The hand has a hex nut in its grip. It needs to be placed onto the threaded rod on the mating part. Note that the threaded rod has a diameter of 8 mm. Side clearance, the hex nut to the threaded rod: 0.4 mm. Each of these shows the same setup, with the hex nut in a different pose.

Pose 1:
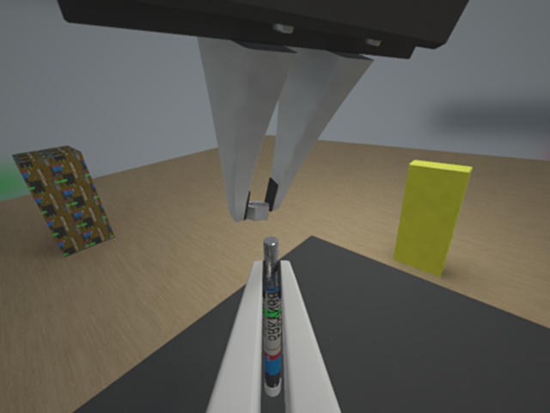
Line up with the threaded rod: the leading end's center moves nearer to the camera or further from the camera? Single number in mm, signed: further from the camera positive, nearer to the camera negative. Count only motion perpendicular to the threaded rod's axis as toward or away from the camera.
-8.4
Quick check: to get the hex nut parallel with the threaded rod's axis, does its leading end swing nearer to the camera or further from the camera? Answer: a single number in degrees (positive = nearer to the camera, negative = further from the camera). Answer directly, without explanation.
-11.0
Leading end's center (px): (255, 216)

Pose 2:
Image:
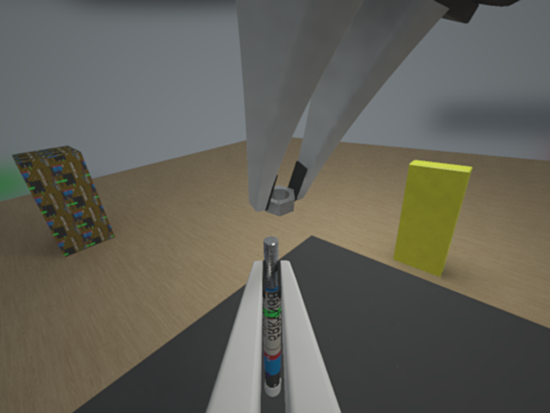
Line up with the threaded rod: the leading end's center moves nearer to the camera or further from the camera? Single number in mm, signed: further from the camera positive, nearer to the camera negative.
4.7
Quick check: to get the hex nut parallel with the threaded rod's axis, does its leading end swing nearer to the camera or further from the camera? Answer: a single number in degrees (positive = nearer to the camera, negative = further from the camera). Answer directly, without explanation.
12.3
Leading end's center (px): (278, 206)

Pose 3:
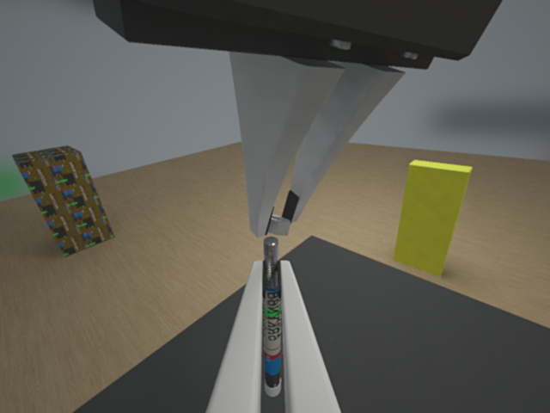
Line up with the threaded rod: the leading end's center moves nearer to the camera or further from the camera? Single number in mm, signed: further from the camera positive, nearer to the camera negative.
-1.4
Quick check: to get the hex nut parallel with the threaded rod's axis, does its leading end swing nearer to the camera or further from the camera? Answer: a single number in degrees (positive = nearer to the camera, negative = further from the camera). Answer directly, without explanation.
-17.1
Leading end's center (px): (274, 231)

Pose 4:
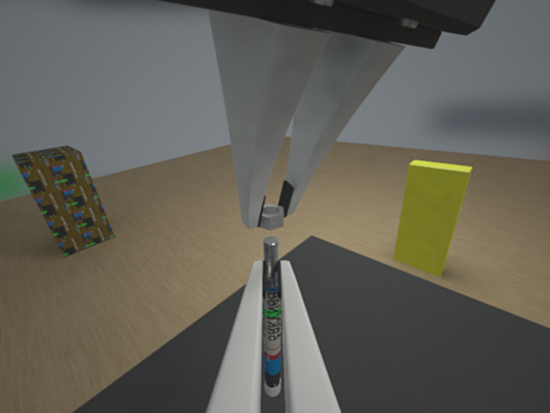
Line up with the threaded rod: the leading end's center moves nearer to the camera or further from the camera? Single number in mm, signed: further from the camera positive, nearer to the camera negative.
1.4
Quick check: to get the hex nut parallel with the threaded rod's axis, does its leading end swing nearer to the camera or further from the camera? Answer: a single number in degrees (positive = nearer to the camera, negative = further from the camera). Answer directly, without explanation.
0.0
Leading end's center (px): (270, 223)

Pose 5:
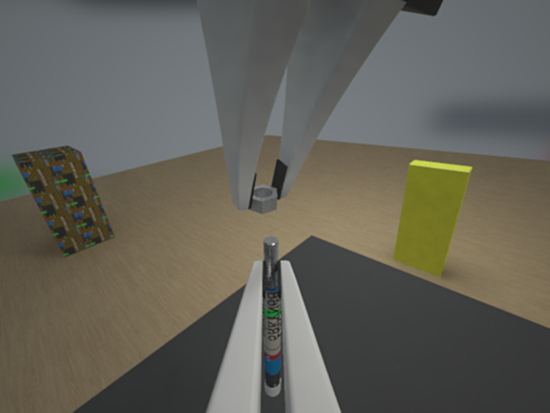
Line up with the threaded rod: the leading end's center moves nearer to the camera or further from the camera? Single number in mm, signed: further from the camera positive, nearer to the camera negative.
2.8
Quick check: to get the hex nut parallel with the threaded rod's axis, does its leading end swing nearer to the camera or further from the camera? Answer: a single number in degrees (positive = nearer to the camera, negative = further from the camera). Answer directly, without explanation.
8.6
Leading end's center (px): (262, 205)

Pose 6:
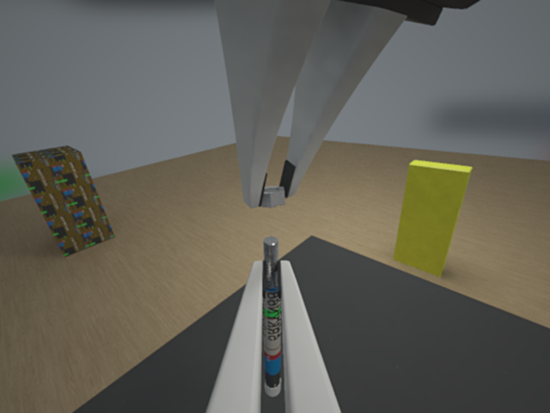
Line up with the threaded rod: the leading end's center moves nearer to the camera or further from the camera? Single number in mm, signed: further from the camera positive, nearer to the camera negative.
-2.6
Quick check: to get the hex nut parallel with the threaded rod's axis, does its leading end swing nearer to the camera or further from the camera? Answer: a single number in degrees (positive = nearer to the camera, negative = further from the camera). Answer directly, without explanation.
-7.7
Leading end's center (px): (271, 203)

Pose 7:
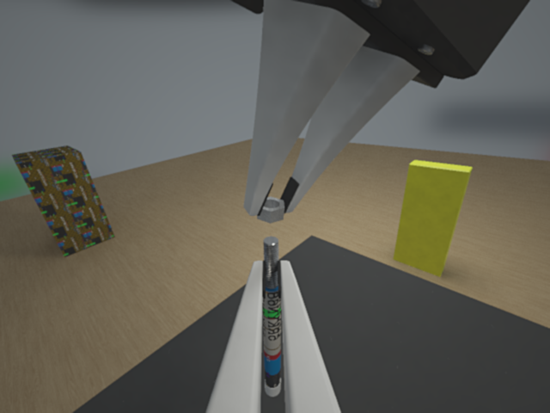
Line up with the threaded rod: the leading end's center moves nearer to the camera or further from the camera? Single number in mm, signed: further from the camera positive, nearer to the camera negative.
-3.0
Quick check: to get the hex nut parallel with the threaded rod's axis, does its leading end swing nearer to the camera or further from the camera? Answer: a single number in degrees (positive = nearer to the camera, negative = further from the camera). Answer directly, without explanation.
4.2
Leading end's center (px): (270, 215)

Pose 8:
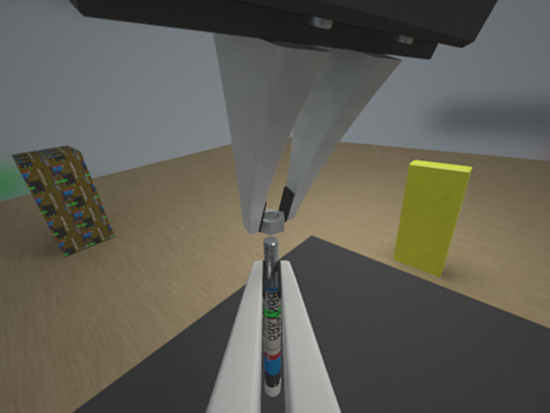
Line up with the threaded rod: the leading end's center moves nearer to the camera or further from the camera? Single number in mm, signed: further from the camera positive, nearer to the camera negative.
0.0
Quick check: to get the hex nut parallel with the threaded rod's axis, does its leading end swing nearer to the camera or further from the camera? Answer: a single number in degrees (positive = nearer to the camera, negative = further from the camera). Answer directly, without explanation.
0.0
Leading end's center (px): (270, 227)
